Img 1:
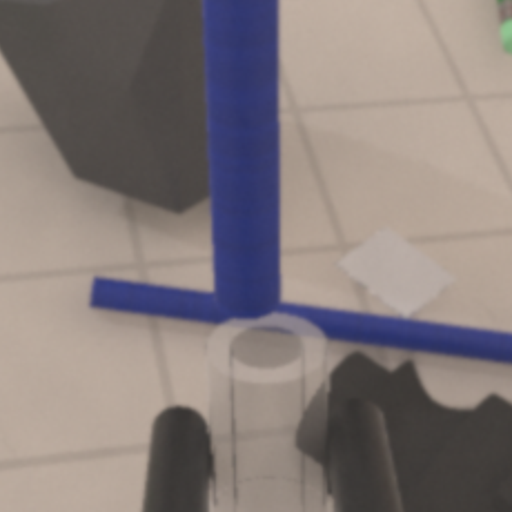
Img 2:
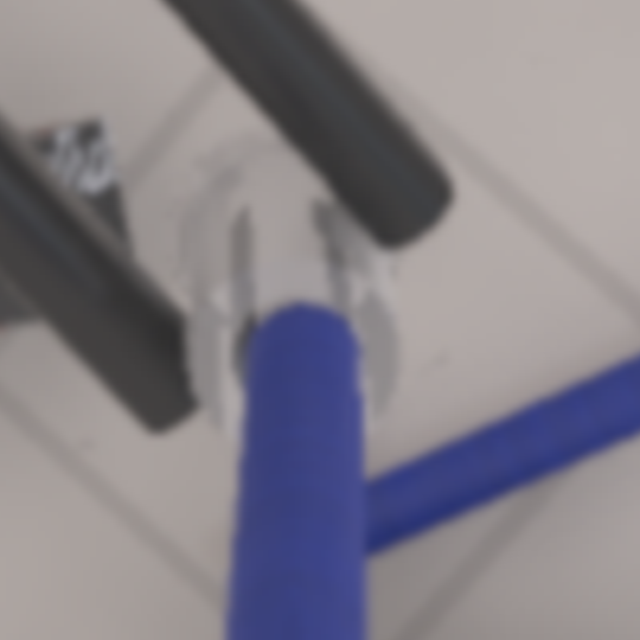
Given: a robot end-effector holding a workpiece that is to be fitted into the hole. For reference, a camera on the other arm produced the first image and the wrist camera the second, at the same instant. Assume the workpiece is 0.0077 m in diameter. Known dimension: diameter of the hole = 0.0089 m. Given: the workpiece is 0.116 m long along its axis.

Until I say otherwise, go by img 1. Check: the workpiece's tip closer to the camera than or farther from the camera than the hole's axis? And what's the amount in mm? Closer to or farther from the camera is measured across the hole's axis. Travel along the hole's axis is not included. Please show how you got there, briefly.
Img 1: leading end at (247, 299), hole at (266, 346)
Img 2: leading end at (304, 357), hole at (295, 358)
Let g be the gap along the axis, d the offset away from img 1's camera, and s the offset to the right in img 1
s ≈ -2.1 mm
In img 1 it looks 5.4 mm out along the axis: 0.82 g + 0.57 d = 5.4
In img 2 it looks 0.0 mm out along the axis: 0.33 g + 0.78 d + 0.52 s = 0.0
Solving: g = 8.0 mm, d = -2.0 mm
Answer: 2.0 mm closer

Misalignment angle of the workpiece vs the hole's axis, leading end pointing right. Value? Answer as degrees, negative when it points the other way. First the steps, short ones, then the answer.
Leading end at (247, 299)
30 mm back along its center line: (242, 65)
If it were straight, that would be at (241, 58)
The difference has a component of 0.6 px right
At about 9.56 px/mm, that's 0.6 / 9.56 = 0.1 mm
Its back end leans asin(0.1 / 30) = 0° that way
Answer: 0

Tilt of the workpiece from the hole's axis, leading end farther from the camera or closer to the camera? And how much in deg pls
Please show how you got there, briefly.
Leading end at (247, 299)
30 mm back along its center line: (242, 65)
If it were straight, that would be at (241, 58)
The difference has a component of 6.6 px closer to the camera
At about 3.65 px/mm, that's 6.6 / 3.65 = 1.8 mm
Its back end leans asin(1.8 / 30) = 3° that way, so its leading end points farther from the camera
Answer: 3° farther

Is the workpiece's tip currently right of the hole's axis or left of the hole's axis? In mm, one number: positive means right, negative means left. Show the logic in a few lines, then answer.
Leading end at (247, 299), hole at (266, 346)
Gap along the axis ≈ 8.0 mm
Pushed straight in, it lands at (249, 356)
Its miss has a component of 17.6 px left
Scale that way ≈ 8.41 px/mm
Offset = 17.6 / 8.41 = 2.1 mm
Answer: -2.1

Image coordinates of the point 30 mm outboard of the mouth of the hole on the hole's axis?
(262, 118)

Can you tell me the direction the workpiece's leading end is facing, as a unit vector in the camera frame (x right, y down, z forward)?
[0.03, 0.86, 0.51]

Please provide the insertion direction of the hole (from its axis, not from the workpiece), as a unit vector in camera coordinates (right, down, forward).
[0.03, 0.89, 0.46]

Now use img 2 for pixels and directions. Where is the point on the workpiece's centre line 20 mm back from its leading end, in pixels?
(301, 450)

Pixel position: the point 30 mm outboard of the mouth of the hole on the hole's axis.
(308, 519)

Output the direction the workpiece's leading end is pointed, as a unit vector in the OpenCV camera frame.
[0.05, -0.24, 0.97]

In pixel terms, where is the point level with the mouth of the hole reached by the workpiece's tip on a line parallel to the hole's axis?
(301, 319)
